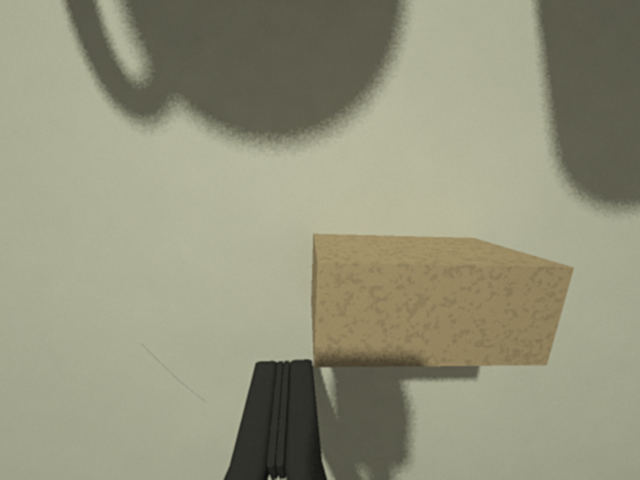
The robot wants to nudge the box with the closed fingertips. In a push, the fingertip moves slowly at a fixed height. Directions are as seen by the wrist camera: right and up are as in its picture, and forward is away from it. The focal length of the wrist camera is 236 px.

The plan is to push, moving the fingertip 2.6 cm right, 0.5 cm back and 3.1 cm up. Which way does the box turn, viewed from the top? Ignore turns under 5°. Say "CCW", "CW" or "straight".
CW
